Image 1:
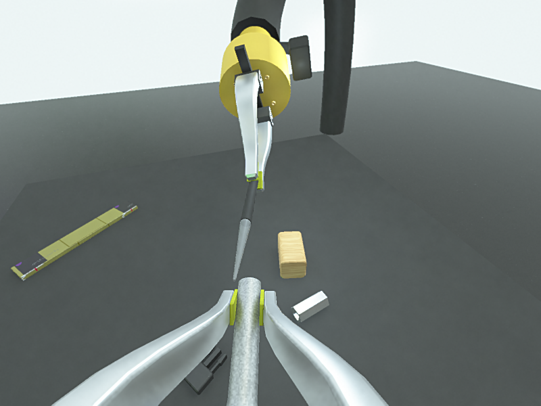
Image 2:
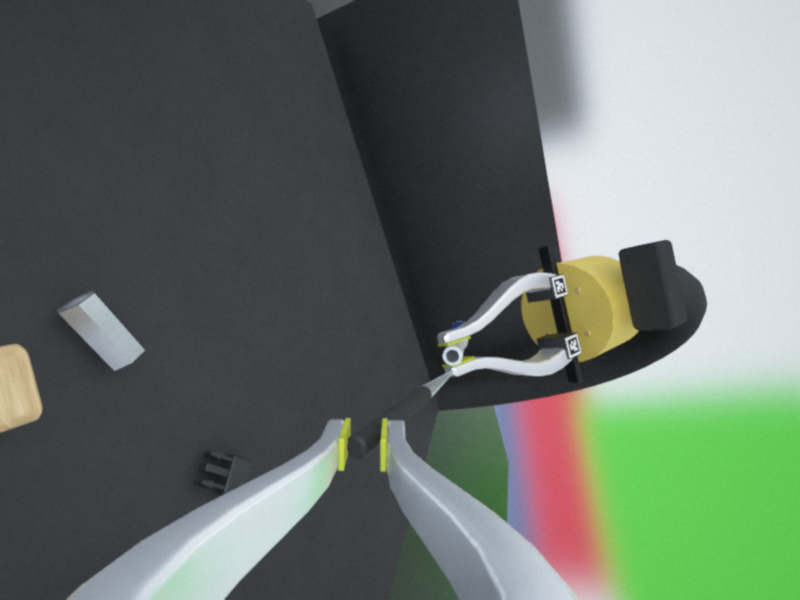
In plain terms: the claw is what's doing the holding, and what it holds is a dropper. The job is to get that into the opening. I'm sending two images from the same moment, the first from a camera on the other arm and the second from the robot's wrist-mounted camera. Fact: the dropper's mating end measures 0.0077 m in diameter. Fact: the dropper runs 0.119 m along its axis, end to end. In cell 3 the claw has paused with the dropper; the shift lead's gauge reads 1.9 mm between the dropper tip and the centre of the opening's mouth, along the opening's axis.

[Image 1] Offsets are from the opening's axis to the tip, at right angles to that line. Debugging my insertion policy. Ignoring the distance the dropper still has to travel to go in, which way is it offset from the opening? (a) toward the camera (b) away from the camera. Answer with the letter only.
b
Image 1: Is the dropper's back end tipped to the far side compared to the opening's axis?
yes
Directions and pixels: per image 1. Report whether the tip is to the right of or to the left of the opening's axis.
left
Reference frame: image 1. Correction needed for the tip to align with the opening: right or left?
right
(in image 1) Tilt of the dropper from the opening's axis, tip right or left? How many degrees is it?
4° left
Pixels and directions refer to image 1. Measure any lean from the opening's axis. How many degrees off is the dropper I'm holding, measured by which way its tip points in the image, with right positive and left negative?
-4°
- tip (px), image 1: [234, 280]
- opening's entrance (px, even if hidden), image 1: [249, 282]
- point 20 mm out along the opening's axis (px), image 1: [251, 251]
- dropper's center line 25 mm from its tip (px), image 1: [240, 248]
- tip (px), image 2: [453, 371]
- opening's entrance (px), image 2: [452, 356]
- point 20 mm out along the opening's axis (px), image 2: [450, 362]
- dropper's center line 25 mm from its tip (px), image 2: [440, 381]
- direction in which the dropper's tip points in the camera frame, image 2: [0.40, -0.05, 0.91]
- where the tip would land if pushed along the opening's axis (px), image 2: [453, 370]
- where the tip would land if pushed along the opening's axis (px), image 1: [233, 283]
